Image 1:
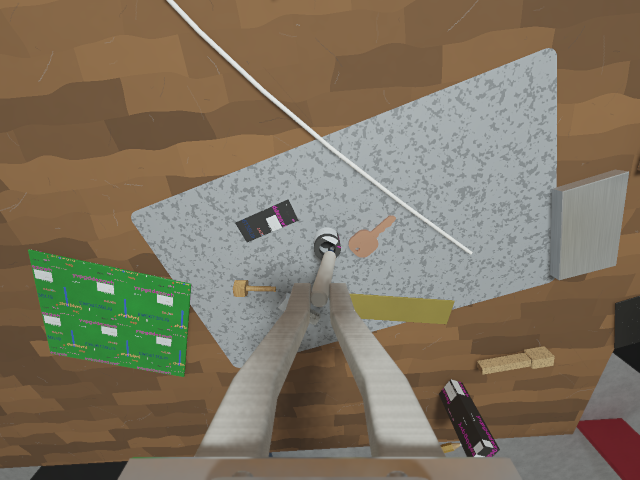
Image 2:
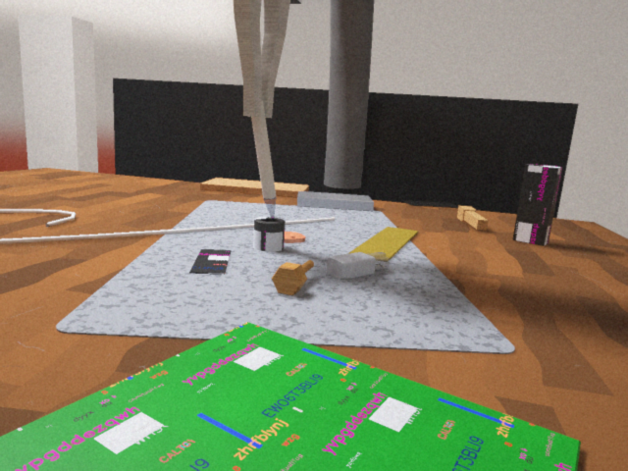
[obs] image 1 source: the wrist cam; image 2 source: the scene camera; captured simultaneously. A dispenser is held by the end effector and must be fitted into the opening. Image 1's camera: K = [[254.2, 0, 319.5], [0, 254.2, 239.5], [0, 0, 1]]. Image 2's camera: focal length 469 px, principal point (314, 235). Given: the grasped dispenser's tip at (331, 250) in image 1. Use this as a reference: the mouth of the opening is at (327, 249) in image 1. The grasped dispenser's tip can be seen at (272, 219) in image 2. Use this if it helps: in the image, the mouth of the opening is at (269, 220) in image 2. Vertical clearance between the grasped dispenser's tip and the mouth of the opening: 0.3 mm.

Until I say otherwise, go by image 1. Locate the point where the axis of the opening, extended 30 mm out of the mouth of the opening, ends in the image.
(328, 266)

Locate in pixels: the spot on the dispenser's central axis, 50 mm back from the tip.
(325, 272)

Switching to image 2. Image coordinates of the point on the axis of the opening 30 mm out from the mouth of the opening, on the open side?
(271, 180)

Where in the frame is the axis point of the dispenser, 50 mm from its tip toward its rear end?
(263, 153)

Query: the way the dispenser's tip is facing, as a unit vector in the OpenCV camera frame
[0.11, 0.95, 0.29]

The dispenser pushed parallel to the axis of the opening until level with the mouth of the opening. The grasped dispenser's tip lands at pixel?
(272, 219)

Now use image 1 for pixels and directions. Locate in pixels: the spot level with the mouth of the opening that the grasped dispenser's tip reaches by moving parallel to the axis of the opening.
(331, 250)

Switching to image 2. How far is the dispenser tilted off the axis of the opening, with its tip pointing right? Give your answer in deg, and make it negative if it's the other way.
11

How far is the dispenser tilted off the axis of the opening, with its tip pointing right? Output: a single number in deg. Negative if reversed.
11

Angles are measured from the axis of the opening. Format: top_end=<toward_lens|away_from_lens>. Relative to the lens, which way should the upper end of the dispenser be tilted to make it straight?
top_end=away_from_lens

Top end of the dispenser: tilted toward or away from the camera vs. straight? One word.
toward

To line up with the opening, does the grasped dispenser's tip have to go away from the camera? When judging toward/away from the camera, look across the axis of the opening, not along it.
no

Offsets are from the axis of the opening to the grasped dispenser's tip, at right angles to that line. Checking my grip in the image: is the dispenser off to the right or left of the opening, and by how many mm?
Right, 2.1 mm

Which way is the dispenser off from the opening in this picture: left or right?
right

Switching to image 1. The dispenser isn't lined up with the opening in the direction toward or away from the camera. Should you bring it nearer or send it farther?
Nearer

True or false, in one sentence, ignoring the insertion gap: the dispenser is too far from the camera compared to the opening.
True, it is too far from the camera.
